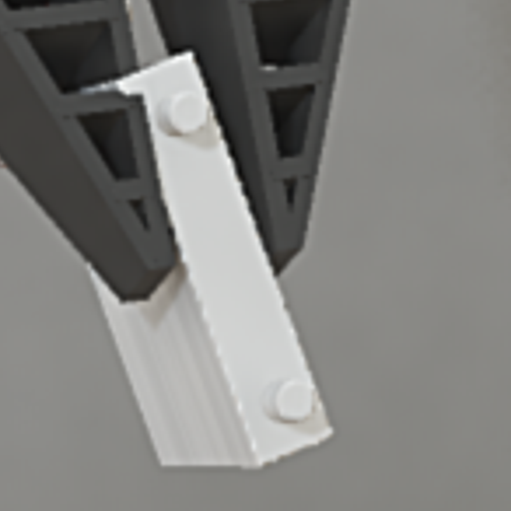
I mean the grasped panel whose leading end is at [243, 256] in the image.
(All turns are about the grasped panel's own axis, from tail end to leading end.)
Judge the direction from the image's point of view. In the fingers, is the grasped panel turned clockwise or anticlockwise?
anticlockwise
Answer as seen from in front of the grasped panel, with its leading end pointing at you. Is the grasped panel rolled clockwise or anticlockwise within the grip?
anticlockwise
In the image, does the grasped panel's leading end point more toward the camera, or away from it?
toward
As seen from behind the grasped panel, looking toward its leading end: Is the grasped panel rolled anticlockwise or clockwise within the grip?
clockwise
